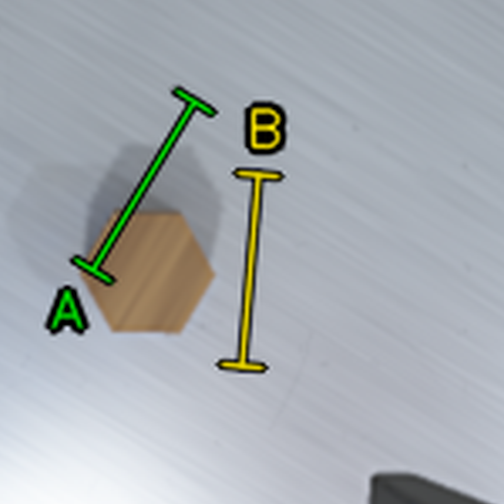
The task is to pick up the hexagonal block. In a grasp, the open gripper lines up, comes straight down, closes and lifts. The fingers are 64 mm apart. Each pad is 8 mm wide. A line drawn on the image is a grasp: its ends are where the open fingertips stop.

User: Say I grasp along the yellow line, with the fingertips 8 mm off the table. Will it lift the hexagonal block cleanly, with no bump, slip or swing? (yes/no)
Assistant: no
